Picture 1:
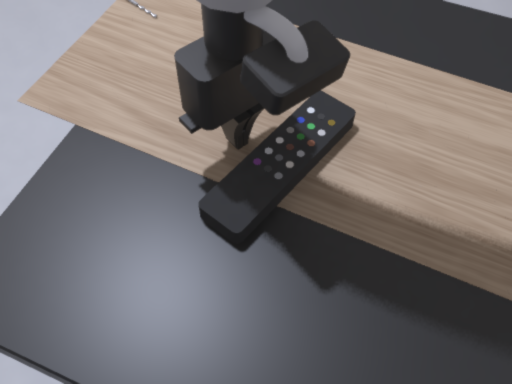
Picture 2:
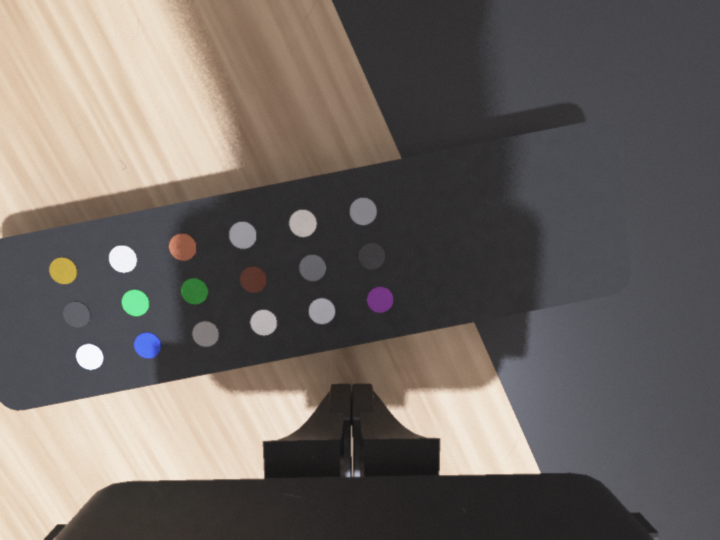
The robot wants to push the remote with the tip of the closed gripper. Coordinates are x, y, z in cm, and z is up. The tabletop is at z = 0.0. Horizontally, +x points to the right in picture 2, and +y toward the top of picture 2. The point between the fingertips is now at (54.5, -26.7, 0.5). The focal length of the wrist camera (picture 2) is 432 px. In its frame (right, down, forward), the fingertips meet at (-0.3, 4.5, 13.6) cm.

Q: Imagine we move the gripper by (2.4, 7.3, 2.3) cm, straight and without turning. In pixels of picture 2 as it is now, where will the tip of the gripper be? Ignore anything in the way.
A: (452, 171)

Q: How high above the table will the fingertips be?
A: 2.8 cm

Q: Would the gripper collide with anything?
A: Yes.

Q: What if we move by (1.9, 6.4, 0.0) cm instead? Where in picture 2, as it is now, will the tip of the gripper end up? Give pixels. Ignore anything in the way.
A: (416, 208)

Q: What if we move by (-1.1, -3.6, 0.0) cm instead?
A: (319, 515)

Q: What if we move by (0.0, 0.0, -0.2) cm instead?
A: (351, 409)
